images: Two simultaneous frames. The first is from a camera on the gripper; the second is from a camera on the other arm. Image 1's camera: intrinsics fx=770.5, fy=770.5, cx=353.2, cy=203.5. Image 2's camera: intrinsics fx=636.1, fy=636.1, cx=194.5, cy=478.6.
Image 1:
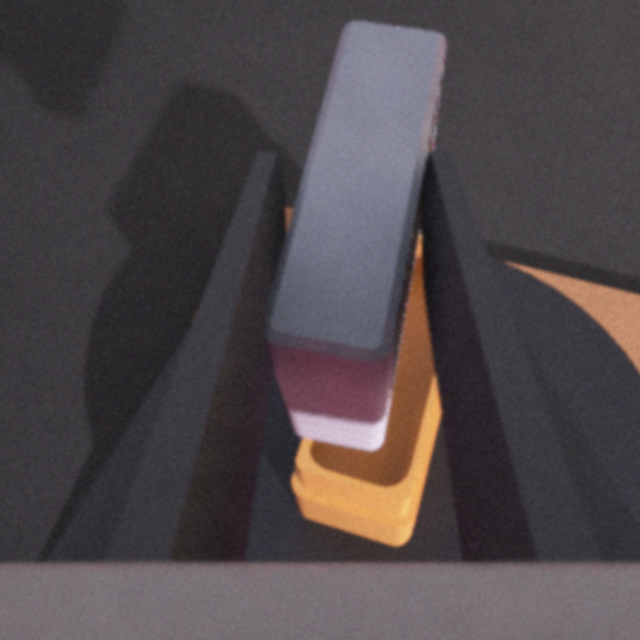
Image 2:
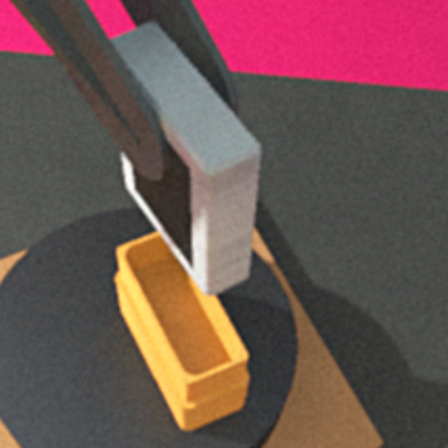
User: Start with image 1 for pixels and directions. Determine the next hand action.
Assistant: Swing the held cartridge's back end 3.2 degrees farther from the camera, pivoting on its lower end. Roll it 5.3 degrees clockwise, as seen from its back end. Shift the held cartridge 5.4 mm right and 4.0 mm farther from the camera. Then slide it straight in.
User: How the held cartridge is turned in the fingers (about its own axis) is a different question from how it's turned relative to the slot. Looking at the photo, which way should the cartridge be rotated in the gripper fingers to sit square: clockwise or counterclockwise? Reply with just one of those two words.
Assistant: counterclockwise
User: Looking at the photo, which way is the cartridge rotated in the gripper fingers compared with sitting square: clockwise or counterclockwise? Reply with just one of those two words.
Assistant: clockwise
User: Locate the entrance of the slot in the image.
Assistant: [390, 348]
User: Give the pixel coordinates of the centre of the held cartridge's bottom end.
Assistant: [364, 305]
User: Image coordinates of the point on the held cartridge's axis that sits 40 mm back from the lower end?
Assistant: [364, 193]
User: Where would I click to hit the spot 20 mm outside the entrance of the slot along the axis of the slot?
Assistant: [393, 308]
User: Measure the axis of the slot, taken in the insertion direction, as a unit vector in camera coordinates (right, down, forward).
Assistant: [0.01, 0.55, 0.84]
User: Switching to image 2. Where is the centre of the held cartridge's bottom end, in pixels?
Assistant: [185, 230]
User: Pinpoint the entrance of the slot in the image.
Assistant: [180, 301]
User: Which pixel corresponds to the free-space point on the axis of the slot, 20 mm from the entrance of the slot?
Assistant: [180, 266]
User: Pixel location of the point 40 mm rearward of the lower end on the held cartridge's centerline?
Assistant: [181, 116]
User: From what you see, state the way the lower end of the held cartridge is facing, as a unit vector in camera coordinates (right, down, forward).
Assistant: [0.02, 0.34, 0.94]
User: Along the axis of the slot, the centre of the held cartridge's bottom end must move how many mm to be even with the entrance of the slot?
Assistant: 28.8 mm
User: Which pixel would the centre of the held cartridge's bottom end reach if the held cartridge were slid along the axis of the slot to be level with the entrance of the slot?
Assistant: [185, 285]
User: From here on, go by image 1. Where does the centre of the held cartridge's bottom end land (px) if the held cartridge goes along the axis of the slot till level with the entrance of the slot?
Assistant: [364, 364]
